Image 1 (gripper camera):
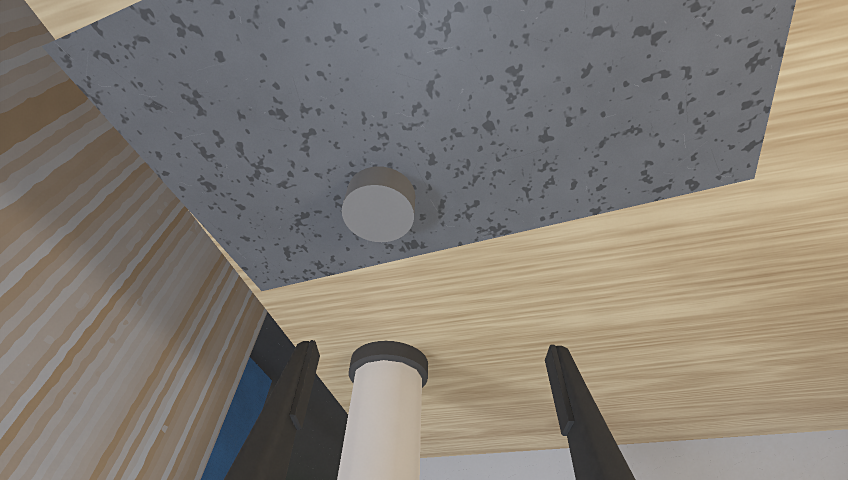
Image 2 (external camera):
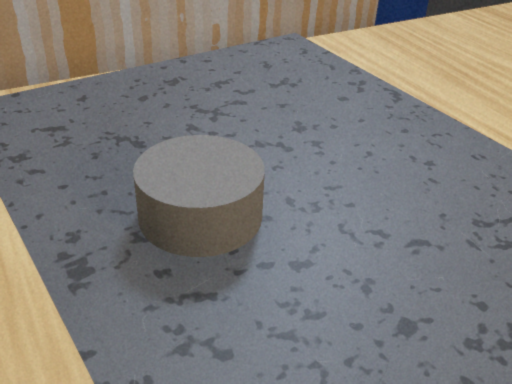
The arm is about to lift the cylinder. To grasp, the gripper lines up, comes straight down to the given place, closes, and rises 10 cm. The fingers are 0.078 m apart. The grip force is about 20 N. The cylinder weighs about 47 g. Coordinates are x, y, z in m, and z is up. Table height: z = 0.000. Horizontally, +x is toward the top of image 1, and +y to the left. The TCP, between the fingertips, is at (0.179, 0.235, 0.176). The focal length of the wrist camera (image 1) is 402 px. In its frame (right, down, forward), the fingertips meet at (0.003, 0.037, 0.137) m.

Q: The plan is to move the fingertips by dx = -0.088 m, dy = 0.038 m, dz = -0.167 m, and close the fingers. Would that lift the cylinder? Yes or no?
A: No
